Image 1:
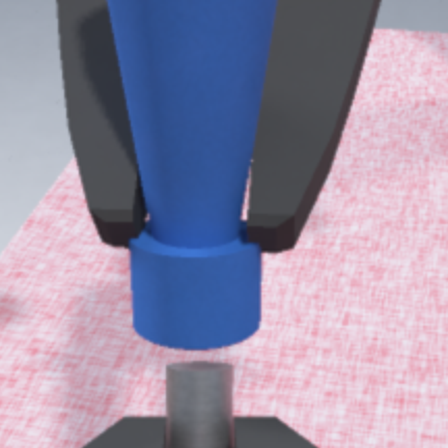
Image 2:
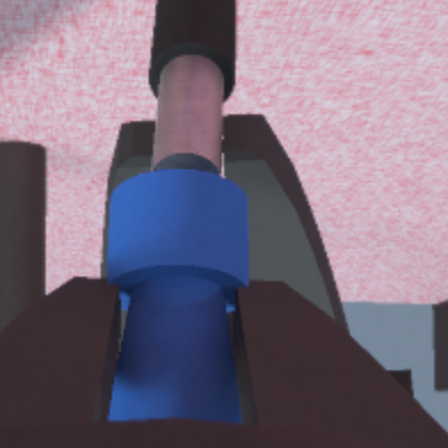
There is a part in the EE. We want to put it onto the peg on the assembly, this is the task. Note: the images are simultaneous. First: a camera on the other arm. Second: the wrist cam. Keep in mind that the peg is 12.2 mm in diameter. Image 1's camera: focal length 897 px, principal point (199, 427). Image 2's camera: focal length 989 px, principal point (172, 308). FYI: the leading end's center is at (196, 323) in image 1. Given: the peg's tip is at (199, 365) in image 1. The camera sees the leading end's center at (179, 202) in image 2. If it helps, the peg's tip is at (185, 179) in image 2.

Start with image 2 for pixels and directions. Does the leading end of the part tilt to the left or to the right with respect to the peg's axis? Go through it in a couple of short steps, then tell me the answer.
Leading end at (179, 202)
30 mm back along its center line: (176, 374)
If it were straight, that would be at (169, 344)
The difference has a component of 8.1 px to the right
At about 6.63 px/mm, that's 8.1 / 6.63 = 1.2 mm
Its tail end leans asin(1.2 / 30) = 2° that way, so its leading end points to the left
So: Left

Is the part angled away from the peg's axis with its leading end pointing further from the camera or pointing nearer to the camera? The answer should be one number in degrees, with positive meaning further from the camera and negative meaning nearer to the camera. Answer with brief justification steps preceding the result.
Leading end at (179, 202)
30 mm back along its center line: (176, 374)
If it were straight, that would be at (169, 344)
The difference has a component of 37.9 px further from the camera
At about 4.01 px/mm, that's 37.9 / 4.01 = 9.5 mm
Its tail end leans asin(9.5 / 30) = 18° that way, so its leading end points nearer to the camera
So: -18

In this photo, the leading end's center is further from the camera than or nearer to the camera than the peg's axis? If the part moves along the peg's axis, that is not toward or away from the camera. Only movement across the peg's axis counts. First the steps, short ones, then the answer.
Image 2: leading end at (179, 202), peg at (185, 179)
Image 1: leading end at (196, 323), peg at (199, 365)
Let g be the gap along the axis, d the offset away from image 2's camera, and s the offset to the right in image 2
s ≈ -0.8 mm
In image 2 it looks 3.8 mm out along the axis: 0.67 g + 0.74 d = 3.8
In image 1 it looks 7.6 mm out along the axis: 0.99 g - 0.14 d - 0.02 s = 7.6
Solving: g = 7.4 mm, d = -1.6 mm
So: Nearer

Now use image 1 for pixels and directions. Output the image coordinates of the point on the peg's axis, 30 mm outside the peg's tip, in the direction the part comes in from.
(199, 192)

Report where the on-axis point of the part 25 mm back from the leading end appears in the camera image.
(195, 184)

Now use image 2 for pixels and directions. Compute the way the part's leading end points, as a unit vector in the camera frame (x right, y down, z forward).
[0.02, -0.93, 0.37]

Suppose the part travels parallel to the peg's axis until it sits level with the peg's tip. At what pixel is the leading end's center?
(181, 172)

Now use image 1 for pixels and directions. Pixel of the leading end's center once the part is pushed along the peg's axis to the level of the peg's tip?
(196, 364)

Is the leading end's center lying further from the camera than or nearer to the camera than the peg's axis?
Further
